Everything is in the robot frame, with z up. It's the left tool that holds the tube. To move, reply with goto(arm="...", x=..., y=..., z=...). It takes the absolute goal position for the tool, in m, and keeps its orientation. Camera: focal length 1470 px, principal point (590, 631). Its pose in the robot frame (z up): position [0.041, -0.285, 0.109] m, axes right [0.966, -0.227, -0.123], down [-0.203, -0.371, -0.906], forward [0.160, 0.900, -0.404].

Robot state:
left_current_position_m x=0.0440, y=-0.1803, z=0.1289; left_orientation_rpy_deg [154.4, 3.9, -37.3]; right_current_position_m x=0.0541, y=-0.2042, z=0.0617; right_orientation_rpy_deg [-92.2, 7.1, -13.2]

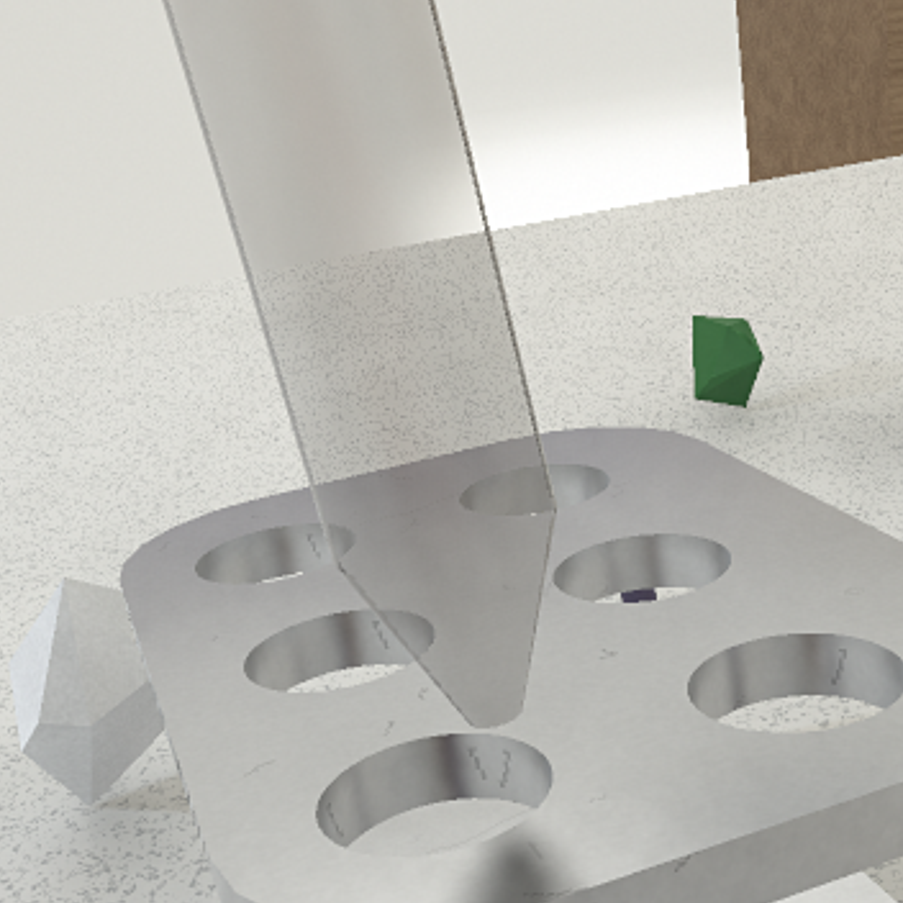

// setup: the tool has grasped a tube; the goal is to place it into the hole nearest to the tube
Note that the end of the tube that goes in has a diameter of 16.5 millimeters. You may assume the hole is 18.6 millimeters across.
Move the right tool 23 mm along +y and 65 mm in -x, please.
goto(arm="right", x=-0.0109, y=-0.1812, z=0.0617)

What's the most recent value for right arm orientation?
[-92.2, 7.1, -13.2]
